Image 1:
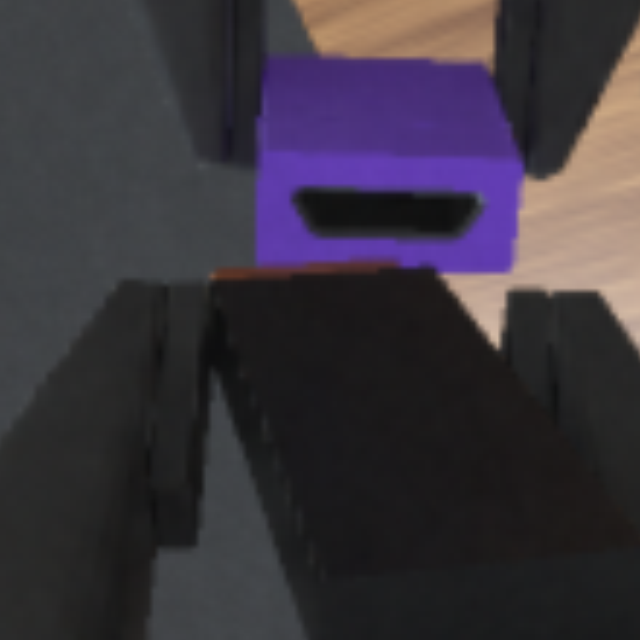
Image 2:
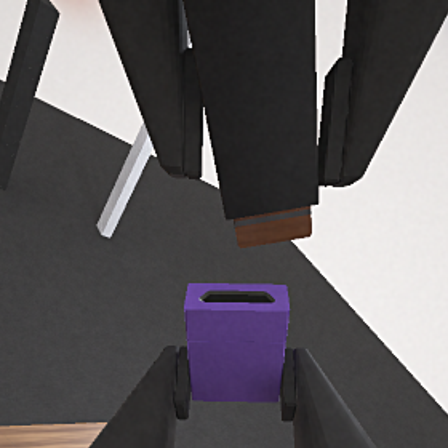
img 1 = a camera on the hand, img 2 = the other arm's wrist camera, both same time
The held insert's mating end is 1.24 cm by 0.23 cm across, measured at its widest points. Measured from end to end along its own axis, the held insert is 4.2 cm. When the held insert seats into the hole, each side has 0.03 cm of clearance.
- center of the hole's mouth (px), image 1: [388, 214]
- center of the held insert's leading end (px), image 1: [305, 278]
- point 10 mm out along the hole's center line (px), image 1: [395, 271]
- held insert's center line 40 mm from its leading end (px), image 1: [475, 593]
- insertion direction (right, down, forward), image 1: [-0.02, -0.49, 0.87]
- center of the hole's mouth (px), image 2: [237, 296]
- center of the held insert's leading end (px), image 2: [274, 239]
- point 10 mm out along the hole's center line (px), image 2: [238, 246]
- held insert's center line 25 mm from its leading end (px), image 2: [254, 59]
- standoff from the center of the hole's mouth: 11.2 mm
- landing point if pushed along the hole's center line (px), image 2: [269, 296]
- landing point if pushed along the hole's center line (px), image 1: [304, 214]
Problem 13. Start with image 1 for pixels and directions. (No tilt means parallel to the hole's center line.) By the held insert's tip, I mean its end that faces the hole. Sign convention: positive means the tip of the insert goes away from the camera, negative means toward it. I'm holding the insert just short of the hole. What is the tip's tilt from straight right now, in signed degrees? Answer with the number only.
3
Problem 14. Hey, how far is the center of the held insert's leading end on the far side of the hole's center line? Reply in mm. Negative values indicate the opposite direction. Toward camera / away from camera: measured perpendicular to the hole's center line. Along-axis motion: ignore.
-0.5
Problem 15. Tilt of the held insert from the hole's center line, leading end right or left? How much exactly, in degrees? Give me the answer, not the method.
left, 11°
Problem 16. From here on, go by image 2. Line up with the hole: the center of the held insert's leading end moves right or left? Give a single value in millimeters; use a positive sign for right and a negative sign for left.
-6.1
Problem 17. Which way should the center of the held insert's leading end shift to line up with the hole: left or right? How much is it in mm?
left, 6.1 mm
